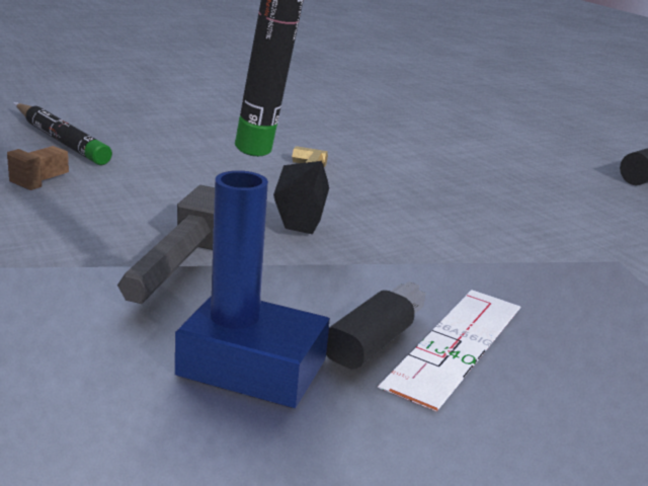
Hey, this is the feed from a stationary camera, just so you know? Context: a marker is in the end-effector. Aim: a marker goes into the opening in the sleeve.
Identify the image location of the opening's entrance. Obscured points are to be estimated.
(241, 180)
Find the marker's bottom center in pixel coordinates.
(252, 149)
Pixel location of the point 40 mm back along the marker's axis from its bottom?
(276, 28)
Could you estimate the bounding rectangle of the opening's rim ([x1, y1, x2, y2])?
[220, 172, 262, 187]
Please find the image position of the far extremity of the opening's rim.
(242, 172)
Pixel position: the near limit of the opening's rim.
(241, 187)
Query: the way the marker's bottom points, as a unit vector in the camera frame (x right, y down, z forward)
[-0.22, 0.84, 0.50]
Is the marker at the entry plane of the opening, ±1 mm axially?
no
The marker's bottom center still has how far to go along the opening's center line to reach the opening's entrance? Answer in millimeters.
10 mm
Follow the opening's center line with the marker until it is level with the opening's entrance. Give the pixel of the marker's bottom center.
(251, 179)
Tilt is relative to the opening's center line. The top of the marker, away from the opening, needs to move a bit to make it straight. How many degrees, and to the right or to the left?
7° to the left
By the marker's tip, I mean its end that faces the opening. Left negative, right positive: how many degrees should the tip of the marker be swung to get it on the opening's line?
7°
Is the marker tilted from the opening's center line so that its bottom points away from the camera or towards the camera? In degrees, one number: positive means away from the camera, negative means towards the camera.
6
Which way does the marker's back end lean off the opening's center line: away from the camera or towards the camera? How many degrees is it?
towards, 6 degrees
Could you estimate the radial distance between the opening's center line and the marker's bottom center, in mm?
3 mm
